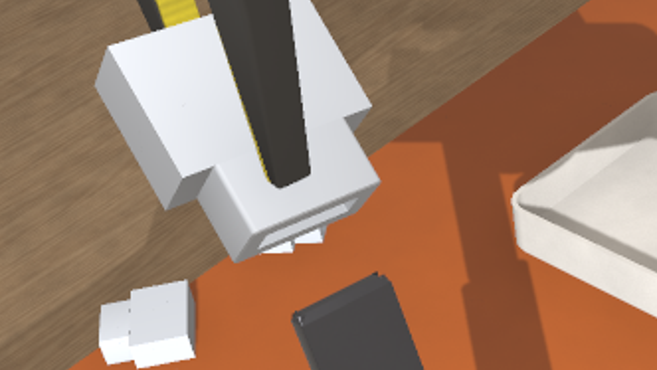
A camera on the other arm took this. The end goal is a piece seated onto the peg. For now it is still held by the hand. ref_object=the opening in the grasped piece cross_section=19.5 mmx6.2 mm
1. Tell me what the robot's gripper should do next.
Tilt the piece's tail end 8° right and 29° toward the camera, pivoting on its leading end. Turn it 11° clockwise, as seen from its tail end. Shift the piece 6.0 mm away from the camera. Then slide it straight on.
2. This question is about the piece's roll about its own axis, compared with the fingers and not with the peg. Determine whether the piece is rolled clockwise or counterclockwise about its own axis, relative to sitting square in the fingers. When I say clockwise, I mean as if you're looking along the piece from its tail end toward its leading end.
Counterclockwise
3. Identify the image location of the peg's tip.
(338, 293)
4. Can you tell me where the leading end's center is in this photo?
(308, 222)
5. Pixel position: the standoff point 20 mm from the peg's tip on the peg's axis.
(299, 195)
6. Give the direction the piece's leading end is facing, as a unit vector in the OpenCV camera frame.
[0.50, 0.86, -0.07]
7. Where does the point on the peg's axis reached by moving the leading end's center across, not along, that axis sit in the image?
(306, 213)
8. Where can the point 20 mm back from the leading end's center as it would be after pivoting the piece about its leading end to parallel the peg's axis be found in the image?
(266, 116)
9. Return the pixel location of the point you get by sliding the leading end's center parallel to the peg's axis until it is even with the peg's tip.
(340, 304)
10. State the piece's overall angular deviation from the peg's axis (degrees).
30
